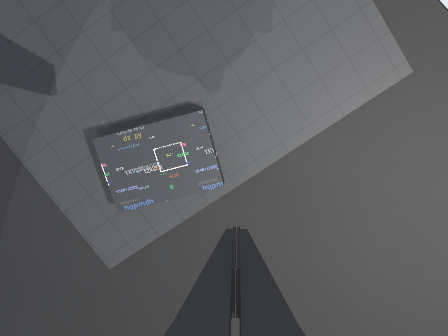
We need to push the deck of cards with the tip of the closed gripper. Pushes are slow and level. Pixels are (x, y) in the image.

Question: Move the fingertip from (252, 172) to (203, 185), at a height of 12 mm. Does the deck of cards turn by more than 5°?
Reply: Yes
